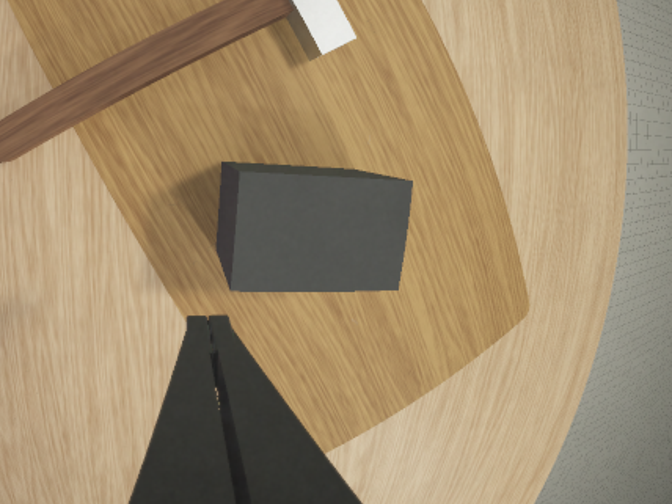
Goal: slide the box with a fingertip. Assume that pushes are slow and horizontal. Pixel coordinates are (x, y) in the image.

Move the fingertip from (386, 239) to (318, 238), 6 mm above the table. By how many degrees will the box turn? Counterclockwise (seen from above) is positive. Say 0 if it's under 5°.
-11
